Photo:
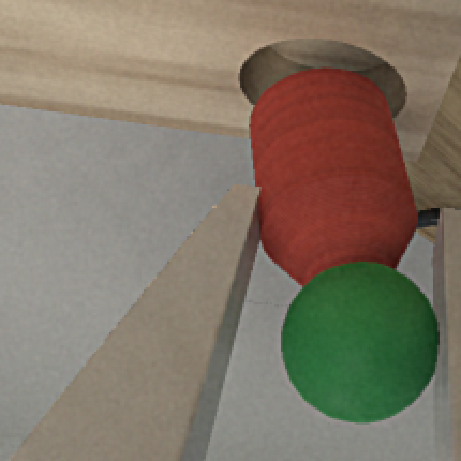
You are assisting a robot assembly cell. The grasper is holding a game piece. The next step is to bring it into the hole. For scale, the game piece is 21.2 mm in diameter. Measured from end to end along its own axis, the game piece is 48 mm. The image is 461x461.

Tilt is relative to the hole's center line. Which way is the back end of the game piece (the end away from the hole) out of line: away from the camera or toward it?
Toward it

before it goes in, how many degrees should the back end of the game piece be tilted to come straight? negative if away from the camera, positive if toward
-17.1°

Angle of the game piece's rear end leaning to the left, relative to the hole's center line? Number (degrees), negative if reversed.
-12.0

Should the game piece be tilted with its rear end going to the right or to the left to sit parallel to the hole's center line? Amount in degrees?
left, 12.0 degrees

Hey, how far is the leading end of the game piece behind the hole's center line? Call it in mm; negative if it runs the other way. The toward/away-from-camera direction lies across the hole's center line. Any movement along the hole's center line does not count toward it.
2.8

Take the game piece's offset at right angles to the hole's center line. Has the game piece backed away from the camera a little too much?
Yes
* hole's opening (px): (323, 90)
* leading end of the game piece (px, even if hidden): (320, 121)
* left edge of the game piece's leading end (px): (252, 122)
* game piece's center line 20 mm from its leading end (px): (338, 222)
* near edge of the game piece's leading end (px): (322, 68)
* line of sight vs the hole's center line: 56.9 degrees
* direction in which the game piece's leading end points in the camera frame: [-0.17, -0.75, 0.63]
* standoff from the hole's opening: 3.7 mm
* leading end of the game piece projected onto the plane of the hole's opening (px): (322, 100)
